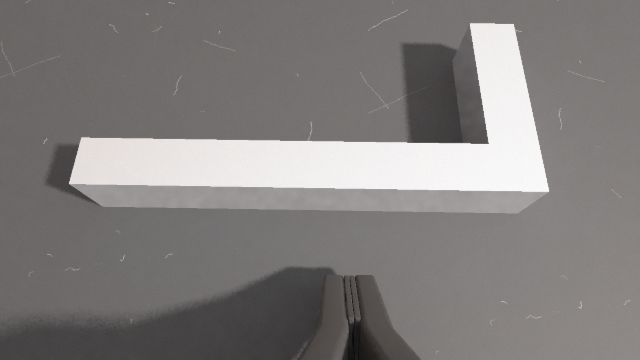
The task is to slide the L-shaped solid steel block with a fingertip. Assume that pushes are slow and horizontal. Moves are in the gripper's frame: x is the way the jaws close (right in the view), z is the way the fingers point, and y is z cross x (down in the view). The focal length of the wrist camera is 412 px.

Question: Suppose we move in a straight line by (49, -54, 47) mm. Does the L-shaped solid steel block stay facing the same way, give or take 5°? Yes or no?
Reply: No

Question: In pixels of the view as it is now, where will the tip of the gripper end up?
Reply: (465, 113)

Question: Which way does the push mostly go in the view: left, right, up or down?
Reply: up

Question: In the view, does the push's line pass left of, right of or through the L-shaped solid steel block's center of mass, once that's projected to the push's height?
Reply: Right of it

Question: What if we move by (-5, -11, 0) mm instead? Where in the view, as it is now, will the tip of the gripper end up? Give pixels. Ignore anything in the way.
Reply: (335, 266)
